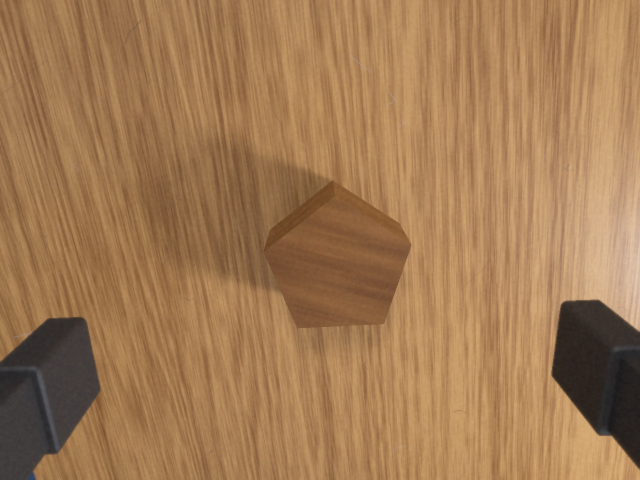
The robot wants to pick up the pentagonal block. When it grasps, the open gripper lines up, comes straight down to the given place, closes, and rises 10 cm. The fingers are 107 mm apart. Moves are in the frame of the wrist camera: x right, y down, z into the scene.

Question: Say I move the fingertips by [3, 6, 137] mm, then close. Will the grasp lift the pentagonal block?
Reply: Yes.

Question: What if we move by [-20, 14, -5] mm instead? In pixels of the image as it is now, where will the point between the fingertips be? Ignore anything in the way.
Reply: [236, 415]

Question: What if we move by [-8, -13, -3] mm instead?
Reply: [287, 294]

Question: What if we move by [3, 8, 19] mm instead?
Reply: [335, 362]

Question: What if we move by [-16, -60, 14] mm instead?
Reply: [262, 107]
